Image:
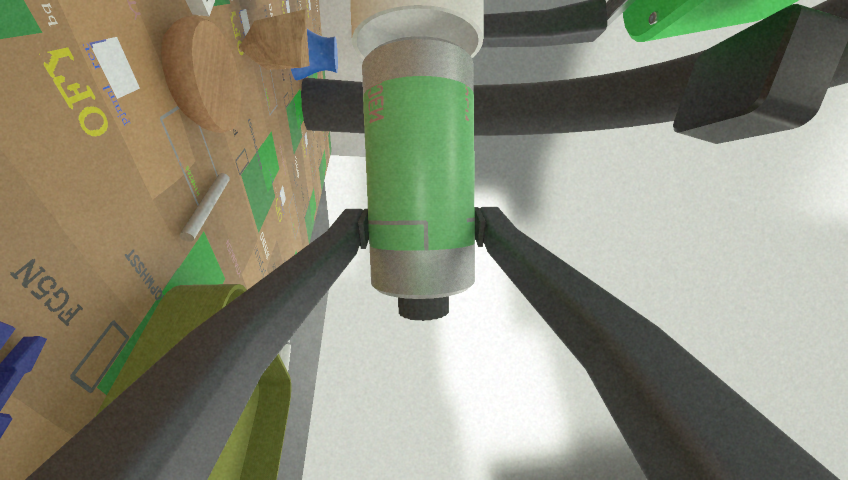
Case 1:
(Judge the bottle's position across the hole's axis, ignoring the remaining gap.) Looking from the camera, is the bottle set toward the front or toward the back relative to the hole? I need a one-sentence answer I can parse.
It is set toward the front.
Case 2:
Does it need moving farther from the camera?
Yes.
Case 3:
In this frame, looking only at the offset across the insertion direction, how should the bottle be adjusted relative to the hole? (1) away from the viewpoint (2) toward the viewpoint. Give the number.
1
